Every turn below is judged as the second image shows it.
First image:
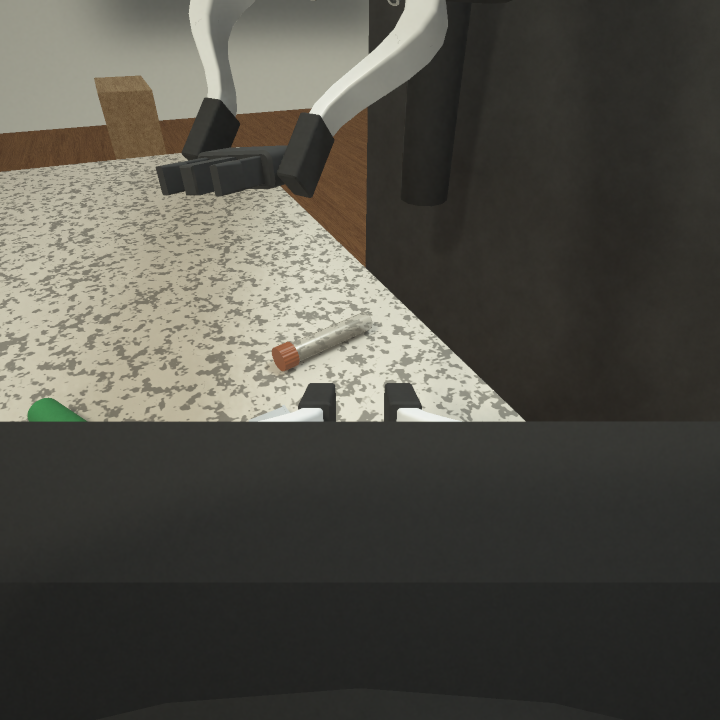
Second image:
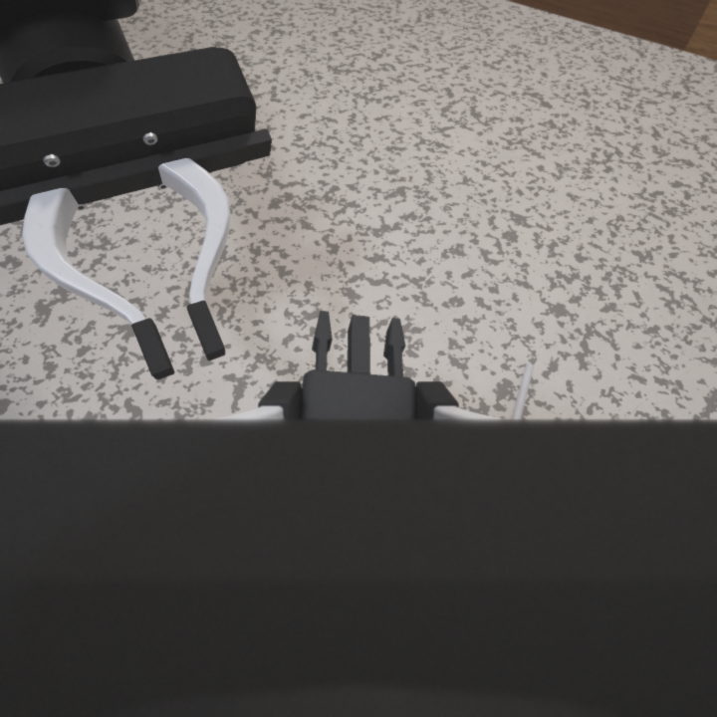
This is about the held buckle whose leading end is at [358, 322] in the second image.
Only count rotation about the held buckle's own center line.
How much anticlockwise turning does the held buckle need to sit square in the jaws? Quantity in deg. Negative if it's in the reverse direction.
10
